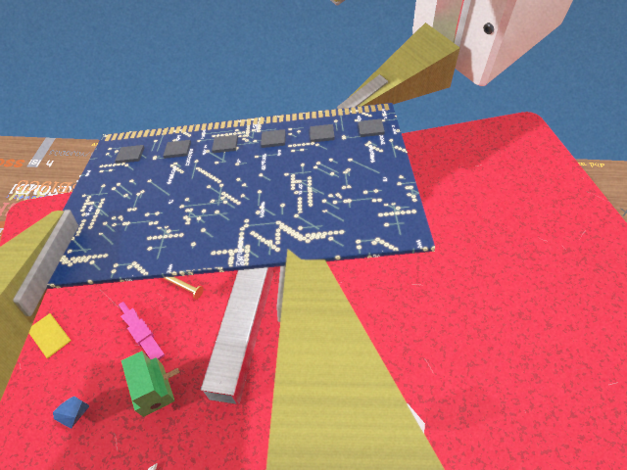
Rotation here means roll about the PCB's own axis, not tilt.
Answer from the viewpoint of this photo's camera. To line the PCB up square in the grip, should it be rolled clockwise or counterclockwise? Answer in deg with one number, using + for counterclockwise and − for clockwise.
-7

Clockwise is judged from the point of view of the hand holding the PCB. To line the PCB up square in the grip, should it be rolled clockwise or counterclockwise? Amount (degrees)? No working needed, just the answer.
7° clockwise

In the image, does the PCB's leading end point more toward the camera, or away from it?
away
